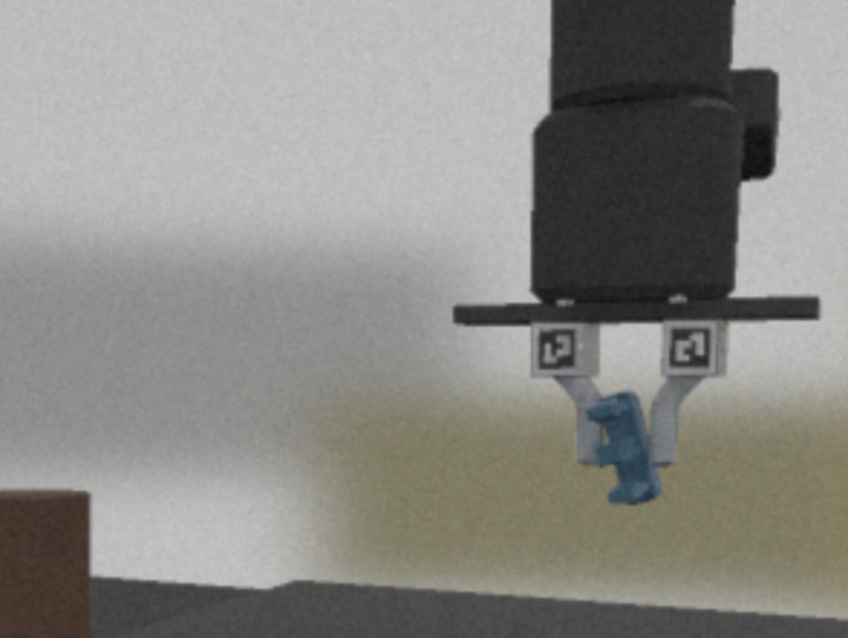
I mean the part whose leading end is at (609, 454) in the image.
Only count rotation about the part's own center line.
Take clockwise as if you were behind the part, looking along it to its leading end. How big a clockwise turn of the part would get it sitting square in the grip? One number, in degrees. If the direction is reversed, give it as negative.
-16.7
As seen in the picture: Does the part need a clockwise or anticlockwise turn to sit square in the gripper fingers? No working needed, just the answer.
clockwise
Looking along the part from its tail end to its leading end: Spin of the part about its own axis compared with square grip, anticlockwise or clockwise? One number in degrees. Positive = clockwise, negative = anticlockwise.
16.7
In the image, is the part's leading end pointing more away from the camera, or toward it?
toward
